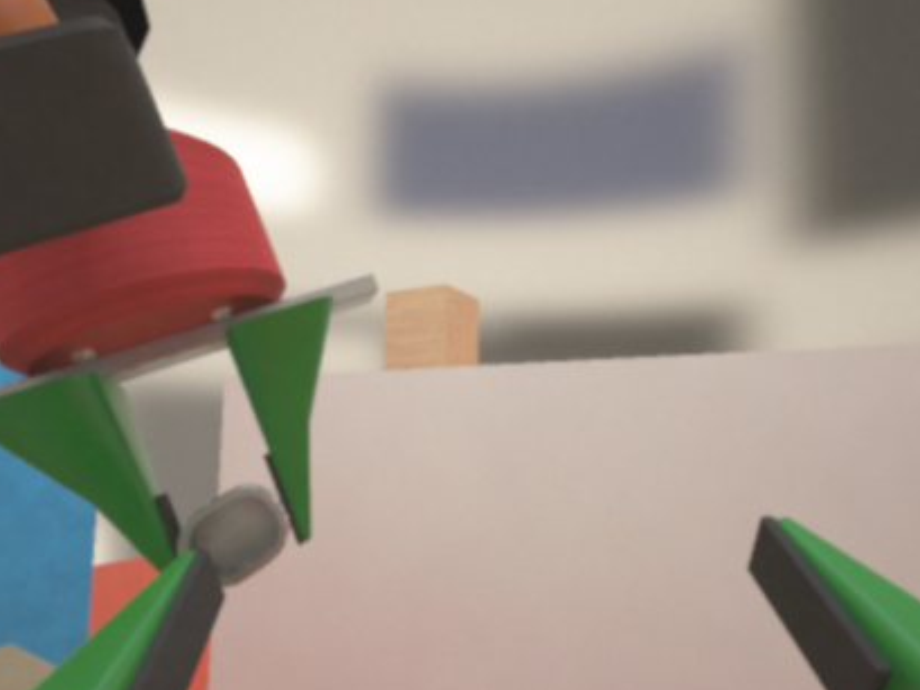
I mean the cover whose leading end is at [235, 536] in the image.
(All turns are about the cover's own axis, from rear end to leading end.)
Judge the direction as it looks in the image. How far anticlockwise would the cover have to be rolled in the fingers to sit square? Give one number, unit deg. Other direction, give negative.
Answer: -12.2
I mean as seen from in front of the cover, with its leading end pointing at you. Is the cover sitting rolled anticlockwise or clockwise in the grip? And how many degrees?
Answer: anticlockwise, 12.2°
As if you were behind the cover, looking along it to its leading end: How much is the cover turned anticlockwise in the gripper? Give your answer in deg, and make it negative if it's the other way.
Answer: -12.2
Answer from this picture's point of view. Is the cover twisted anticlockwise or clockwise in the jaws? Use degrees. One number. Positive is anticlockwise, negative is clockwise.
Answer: +12.2
